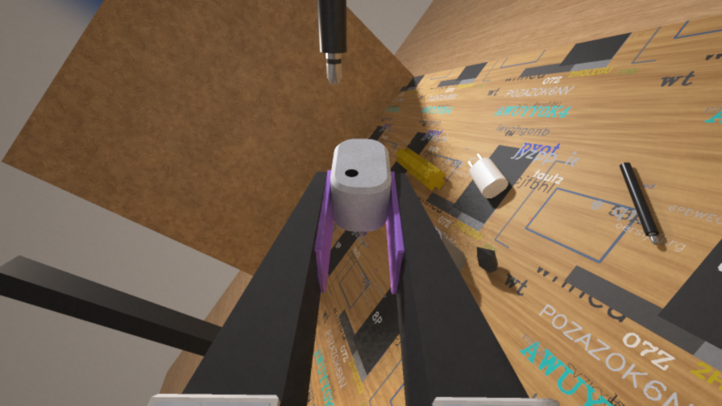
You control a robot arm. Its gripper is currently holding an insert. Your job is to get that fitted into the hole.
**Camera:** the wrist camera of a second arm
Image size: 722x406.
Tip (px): (334, 83)
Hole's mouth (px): (351, 173)
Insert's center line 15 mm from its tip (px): (331, 10)
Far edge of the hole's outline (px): (351, 169)
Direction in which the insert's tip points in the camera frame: [-0.02, 0.81, 0.58]
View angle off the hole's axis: 54°

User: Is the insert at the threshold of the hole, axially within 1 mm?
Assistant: No
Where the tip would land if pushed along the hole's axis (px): (337, 162)
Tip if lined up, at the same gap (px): (351, 91)

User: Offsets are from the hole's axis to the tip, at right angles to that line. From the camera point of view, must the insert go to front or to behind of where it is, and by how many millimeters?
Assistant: To front, 6 mm

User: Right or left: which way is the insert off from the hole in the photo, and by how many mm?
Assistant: Left, 4 mm

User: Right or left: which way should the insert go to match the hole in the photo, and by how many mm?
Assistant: Right, 4 mm

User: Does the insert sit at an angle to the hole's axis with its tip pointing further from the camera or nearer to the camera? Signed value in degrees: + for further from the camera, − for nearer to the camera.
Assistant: -6

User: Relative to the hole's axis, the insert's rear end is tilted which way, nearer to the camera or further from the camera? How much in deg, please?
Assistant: Further, 6°
